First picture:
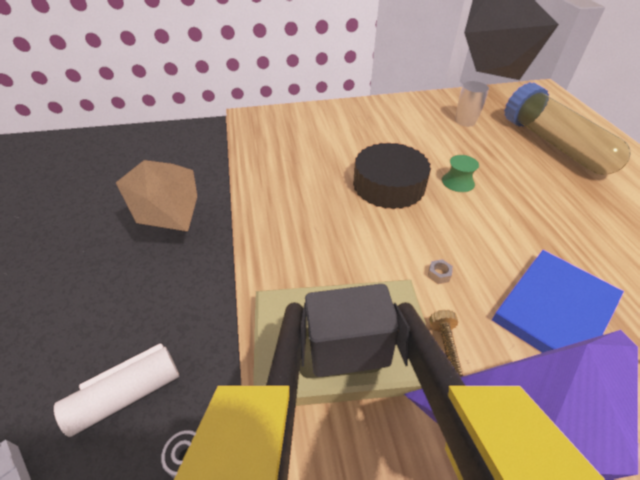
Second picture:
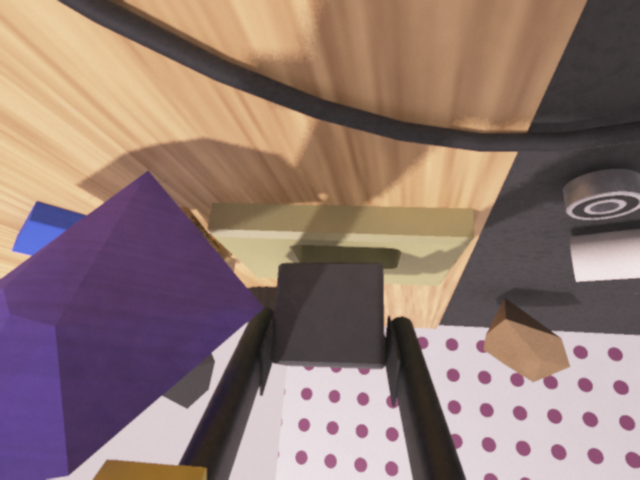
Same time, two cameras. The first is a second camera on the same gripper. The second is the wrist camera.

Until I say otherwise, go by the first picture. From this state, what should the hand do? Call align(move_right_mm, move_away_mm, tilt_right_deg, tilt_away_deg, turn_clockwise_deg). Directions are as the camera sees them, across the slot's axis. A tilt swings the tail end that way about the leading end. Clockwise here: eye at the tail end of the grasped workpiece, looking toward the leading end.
align(-5.1, 2.6, 2, 1, 2)
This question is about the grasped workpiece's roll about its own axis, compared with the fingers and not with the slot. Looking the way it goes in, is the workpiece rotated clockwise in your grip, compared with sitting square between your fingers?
No
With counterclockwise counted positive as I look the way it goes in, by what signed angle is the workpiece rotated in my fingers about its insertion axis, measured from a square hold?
7°
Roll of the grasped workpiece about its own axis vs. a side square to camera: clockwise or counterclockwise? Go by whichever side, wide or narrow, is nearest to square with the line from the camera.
counterclockwise
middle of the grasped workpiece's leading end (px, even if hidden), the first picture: [349, 348]
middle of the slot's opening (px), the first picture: [338, 349]
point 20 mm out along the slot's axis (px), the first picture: [340, 327]
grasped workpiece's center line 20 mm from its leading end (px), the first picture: [350, 326]
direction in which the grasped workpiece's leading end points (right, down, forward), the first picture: [0.03, 0.69, 0.73]
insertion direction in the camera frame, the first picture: [0.00, 0.69, 0.72]
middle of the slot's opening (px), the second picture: [346, 257]
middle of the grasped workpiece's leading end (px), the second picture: [333, 271]
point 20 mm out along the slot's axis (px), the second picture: [343, 311]
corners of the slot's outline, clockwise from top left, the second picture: [289, 244], [402, 248], [396, 269], [301, 265]
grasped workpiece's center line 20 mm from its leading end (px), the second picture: [331, 327]
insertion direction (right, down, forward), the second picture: [0.08, -0.94, 0.34]
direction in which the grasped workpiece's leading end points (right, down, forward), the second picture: [0.04, -0.94, 0.34]
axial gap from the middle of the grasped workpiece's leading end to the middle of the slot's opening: 0.006 m
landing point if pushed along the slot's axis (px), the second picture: [334, 254]
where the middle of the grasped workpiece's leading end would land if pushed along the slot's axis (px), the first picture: [348, 355]
